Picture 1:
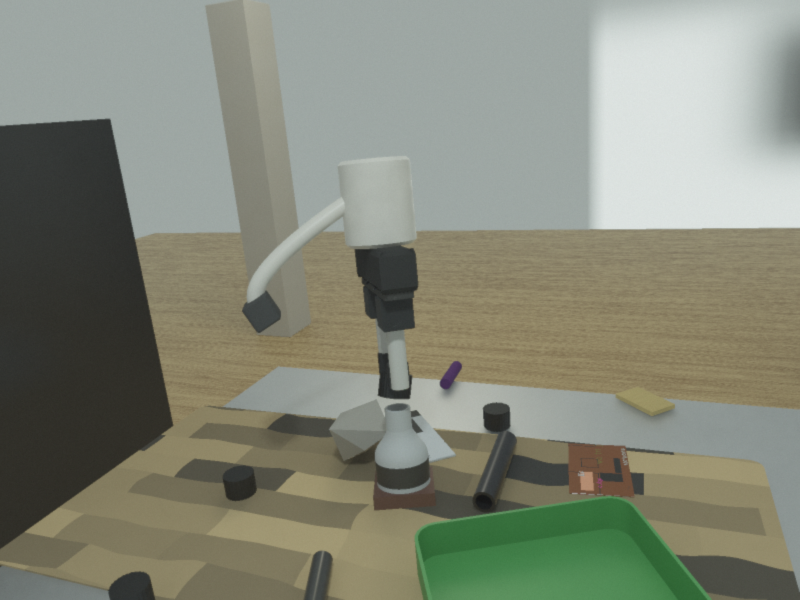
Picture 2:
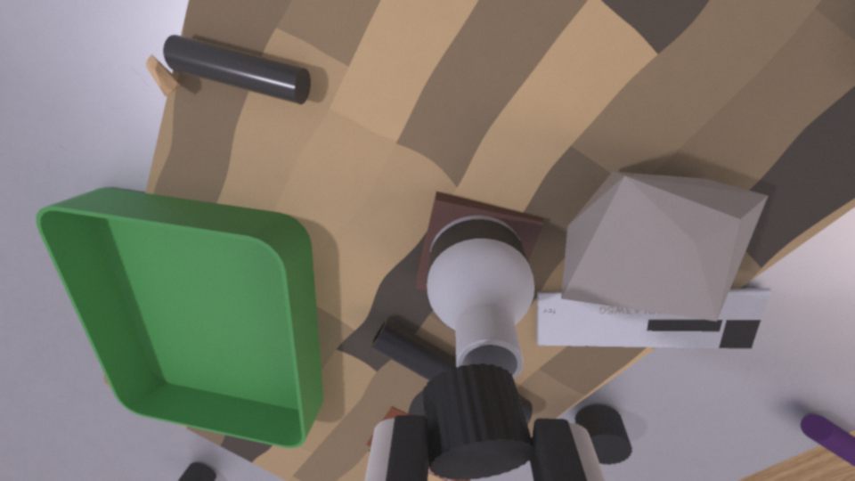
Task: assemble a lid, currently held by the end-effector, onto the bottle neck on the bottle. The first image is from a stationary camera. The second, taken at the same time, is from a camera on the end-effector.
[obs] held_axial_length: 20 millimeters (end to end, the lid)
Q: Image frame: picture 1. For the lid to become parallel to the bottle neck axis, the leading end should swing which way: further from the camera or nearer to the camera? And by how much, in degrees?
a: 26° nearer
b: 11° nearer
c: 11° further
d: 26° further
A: c
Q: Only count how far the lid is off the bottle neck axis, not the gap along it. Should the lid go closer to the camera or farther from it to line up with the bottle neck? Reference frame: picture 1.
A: Farther
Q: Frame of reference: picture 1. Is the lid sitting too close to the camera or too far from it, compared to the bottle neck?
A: Too close
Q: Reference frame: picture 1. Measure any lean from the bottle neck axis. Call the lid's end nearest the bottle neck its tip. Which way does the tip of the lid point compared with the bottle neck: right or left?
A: Left
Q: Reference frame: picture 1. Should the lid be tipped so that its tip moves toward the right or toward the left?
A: Its tip should move toward the right.
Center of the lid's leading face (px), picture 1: [394, 396]
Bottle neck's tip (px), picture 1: [397, 407]
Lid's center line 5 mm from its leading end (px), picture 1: [394, 391]
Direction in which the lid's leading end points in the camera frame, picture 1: [-0.09, 1.00, -0.01]
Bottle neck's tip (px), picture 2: [489, 365]
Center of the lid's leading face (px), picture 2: [468, 388]
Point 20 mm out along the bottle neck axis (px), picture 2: [496, 418]
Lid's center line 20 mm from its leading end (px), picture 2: [482, 460]
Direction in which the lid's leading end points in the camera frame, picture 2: [-0.10, -0.64, 0.77]
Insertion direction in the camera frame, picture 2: [0.05, -0.46, 0.89]
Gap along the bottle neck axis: 12.7 mm
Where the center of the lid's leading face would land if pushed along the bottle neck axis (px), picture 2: [466, 357]
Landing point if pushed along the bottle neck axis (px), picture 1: [395, 410]
